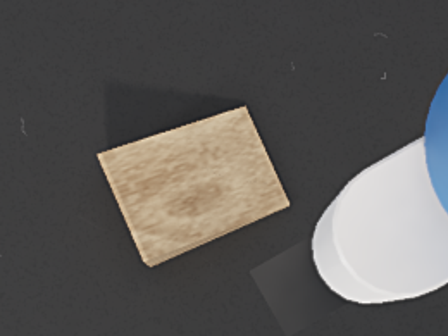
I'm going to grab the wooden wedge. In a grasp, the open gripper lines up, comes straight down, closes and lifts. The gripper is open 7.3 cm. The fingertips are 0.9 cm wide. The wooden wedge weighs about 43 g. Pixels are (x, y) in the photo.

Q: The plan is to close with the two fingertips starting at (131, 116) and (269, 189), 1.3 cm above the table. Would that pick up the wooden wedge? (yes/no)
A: no
